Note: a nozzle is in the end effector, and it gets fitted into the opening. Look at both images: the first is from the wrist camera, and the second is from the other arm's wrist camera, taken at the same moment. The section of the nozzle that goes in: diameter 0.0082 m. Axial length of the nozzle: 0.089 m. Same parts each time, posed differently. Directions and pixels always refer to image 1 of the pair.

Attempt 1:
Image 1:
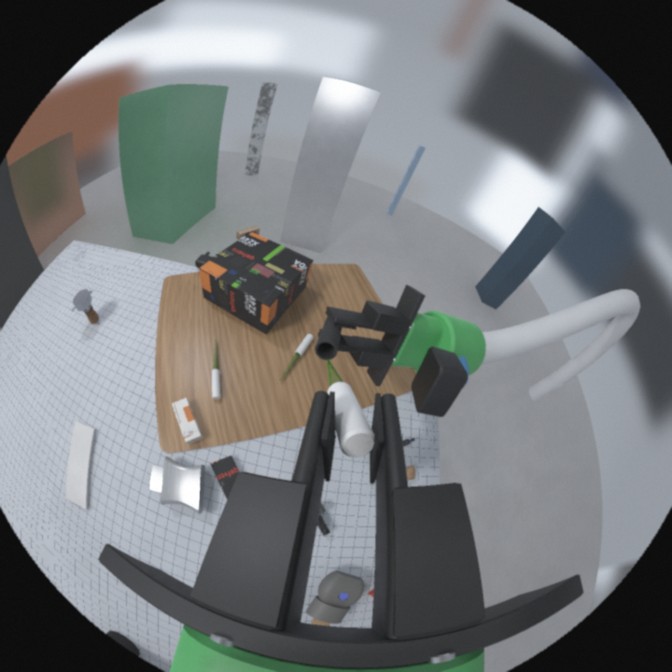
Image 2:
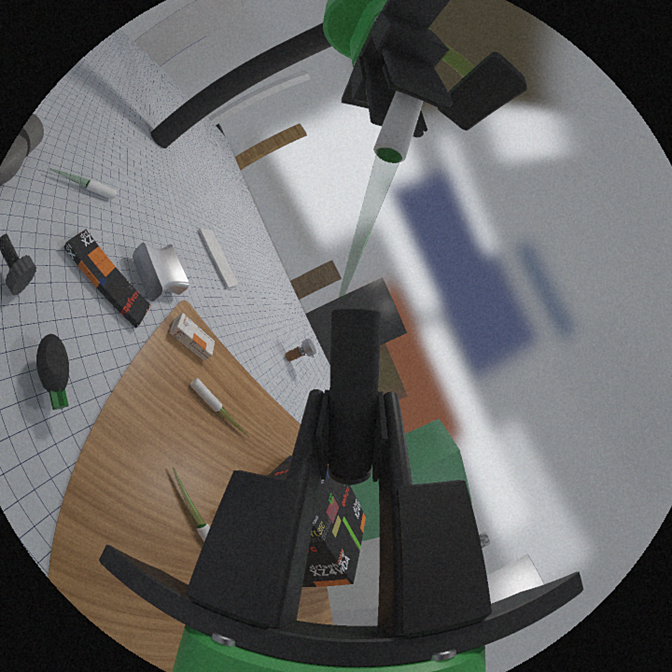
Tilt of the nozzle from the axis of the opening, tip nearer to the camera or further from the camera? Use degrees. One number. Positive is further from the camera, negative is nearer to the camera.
17
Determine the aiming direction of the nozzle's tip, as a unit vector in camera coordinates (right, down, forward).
[-0.13, -0.18, 0.97]
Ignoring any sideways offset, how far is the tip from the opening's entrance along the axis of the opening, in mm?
3.5 mm

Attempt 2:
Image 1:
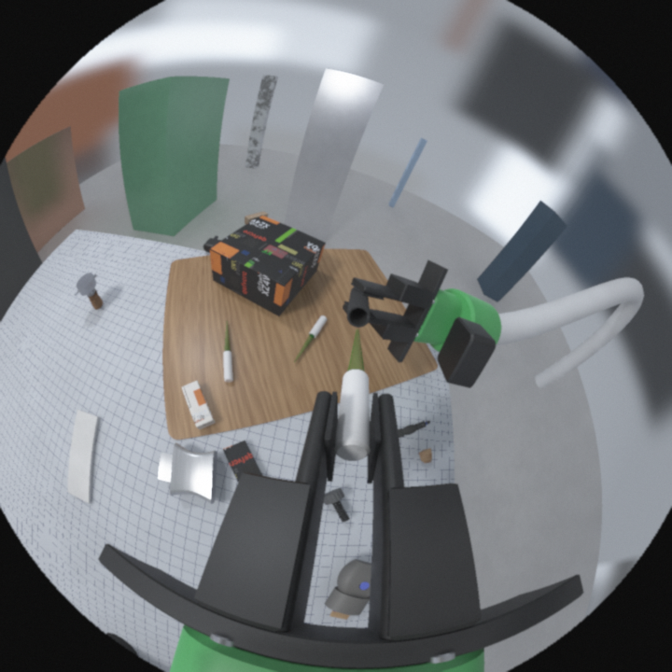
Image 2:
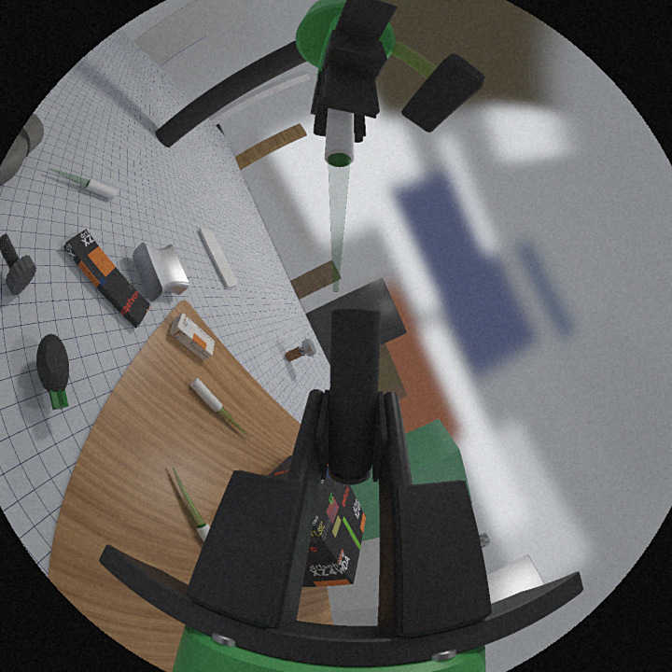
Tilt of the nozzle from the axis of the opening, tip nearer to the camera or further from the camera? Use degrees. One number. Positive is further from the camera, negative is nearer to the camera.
0
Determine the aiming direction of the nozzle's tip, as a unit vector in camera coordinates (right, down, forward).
[0.10, -0.44, 0.89]
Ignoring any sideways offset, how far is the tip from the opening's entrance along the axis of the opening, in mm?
5.6 mm

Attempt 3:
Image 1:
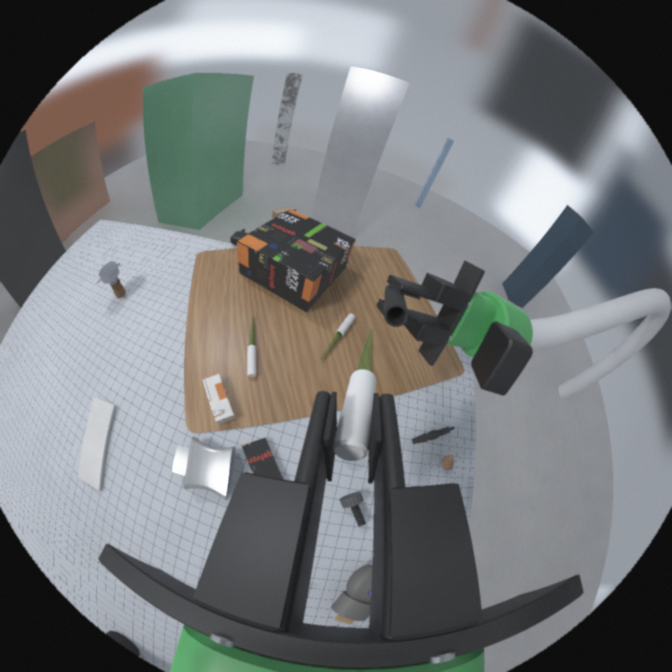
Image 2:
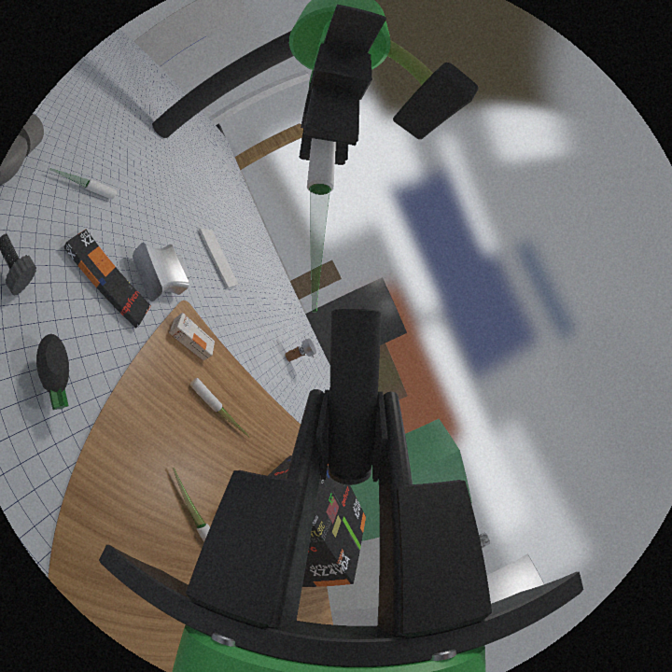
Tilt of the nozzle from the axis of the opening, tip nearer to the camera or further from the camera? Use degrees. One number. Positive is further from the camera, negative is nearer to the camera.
0
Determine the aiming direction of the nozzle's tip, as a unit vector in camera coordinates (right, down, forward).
[0.20, -0.44, 0.88]
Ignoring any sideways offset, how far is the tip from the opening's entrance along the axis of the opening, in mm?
0.2 mm

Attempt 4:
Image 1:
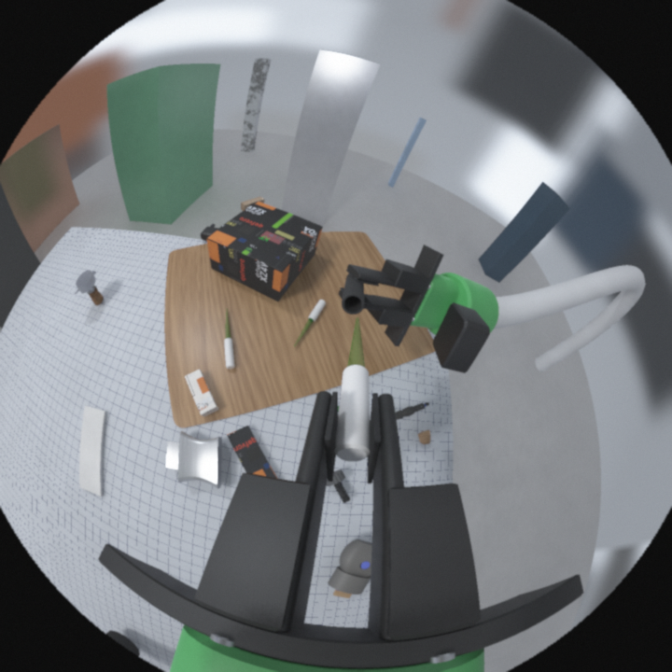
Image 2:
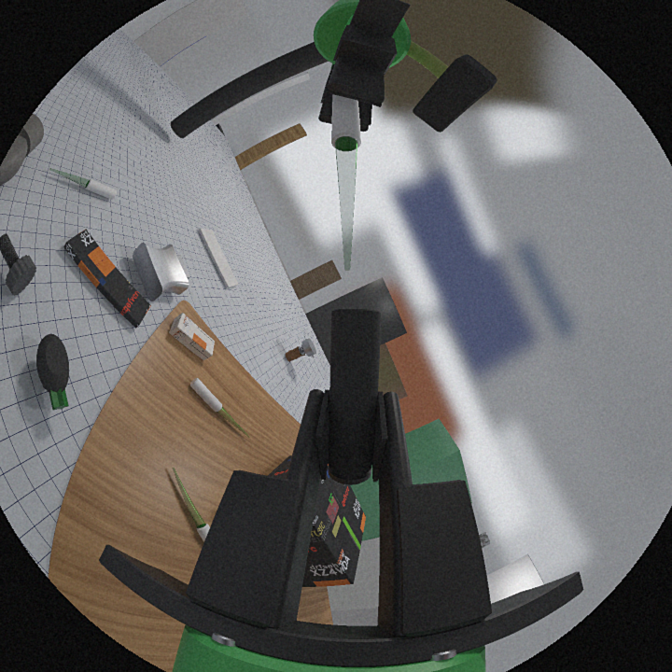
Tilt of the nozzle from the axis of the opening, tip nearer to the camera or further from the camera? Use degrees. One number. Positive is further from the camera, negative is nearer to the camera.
-1
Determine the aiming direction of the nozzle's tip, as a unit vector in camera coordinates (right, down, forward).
[0.09, -0.53, 0.84]
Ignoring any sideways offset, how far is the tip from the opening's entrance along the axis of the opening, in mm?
11.6 mm

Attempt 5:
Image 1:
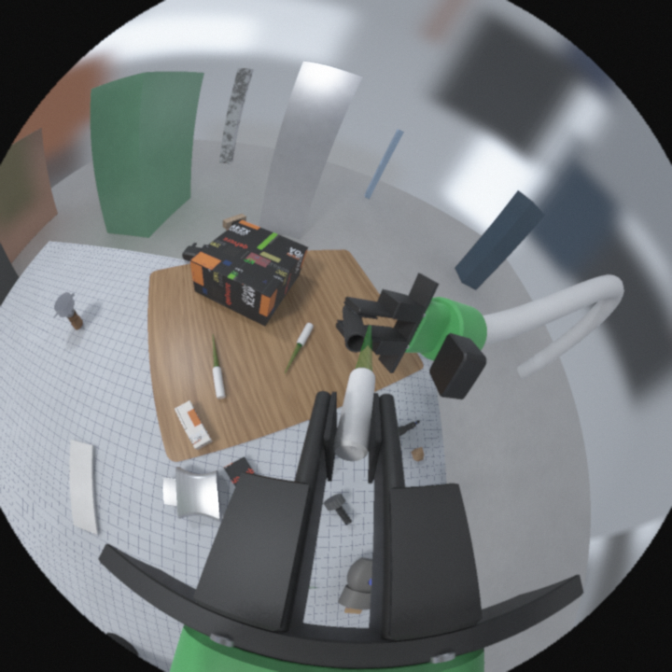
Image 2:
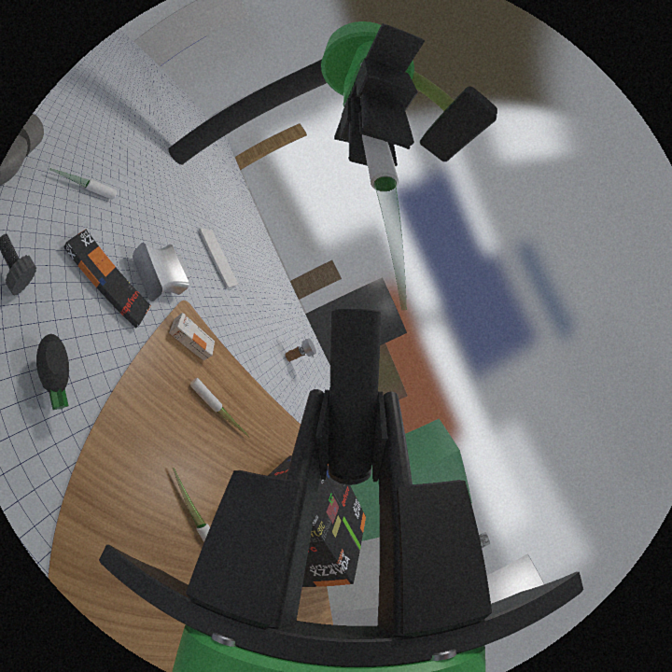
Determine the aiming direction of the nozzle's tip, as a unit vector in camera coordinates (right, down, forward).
[0.19, -0.47, 0.86]
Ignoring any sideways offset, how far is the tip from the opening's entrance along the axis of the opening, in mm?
0.5 mm
